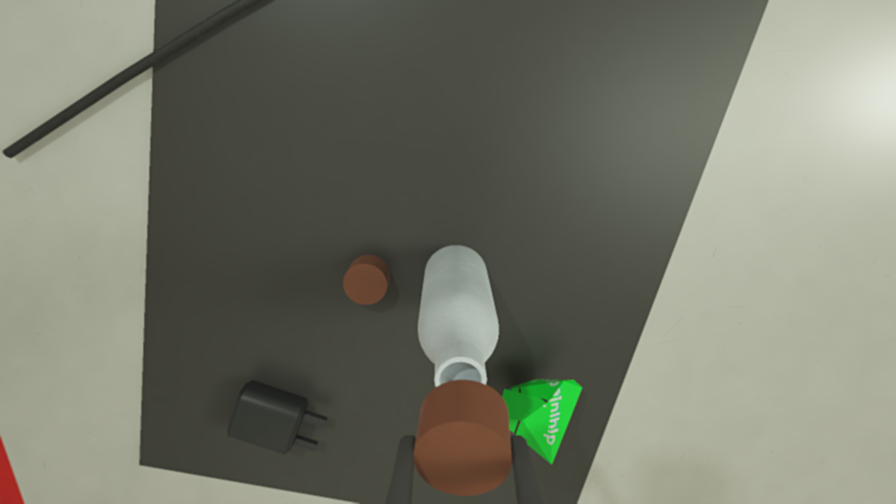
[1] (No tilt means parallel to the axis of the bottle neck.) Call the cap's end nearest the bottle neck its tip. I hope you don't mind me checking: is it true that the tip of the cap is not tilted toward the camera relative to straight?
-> No

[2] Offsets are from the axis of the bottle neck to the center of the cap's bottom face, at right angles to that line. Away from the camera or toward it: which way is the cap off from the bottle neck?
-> toward

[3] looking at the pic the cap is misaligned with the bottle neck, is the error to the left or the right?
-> to the right

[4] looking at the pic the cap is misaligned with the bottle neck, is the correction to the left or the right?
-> to the left

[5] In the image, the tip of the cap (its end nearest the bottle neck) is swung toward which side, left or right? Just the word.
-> right

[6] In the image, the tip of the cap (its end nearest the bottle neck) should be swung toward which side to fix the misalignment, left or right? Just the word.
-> left

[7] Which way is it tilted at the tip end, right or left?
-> right
